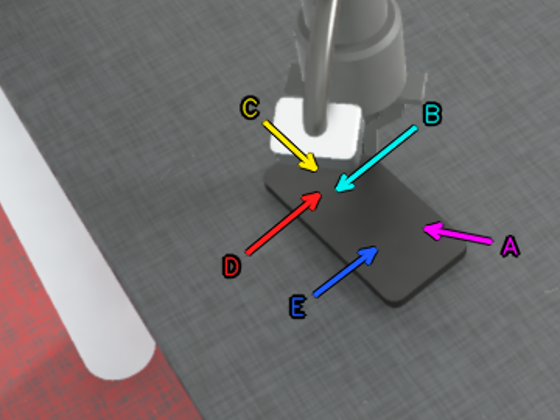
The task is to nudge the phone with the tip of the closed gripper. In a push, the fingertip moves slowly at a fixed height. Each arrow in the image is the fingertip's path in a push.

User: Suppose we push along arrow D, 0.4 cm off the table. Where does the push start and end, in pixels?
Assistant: From (248, 252) to (317, 195)

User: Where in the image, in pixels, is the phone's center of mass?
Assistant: (363, 212)

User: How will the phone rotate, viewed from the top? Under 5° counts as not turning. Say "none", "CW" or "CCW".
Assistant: CW
